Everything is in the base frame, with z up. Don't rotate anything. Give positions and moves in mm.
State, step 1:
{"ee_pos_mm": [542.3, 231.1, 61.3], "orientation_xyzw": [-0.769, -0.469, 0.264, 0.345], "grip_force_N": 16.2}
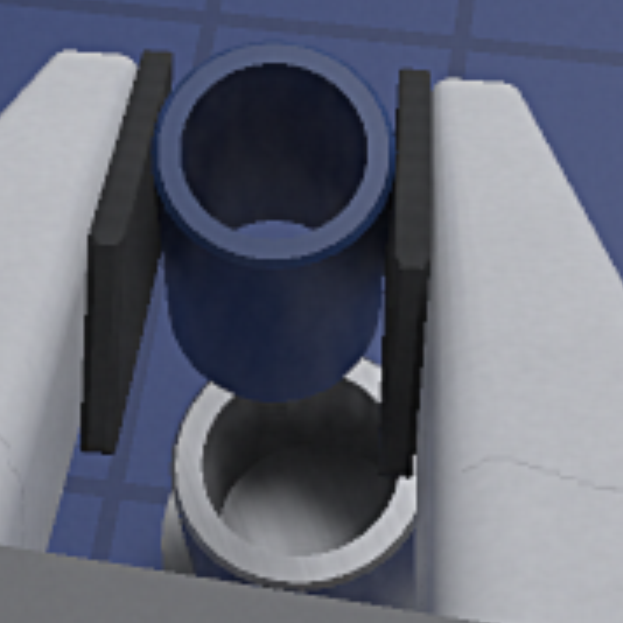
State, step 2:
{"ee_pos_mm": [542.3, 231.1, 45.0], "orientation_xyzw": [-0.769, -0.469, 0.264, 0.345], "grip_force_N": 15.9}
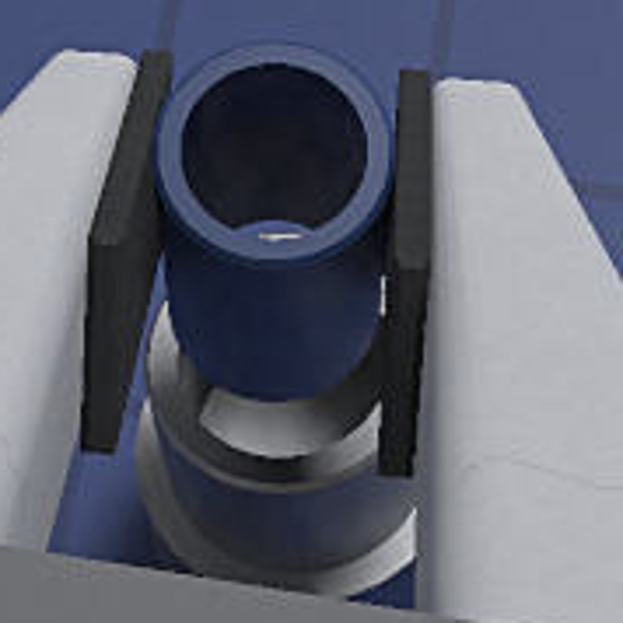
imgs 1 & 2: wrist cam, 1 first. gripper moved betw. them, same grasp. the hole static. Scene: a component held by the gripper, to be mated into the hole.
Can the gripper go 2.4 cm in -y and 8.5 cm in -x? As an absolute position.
[457.3, 207.1, 45.0]
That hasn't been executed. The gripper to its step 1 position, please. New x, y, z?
[542.3, 231.1, 61.3]
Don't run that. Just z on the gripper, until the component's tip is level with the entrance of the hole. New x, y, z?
[542.3, 231.1, 36.7]
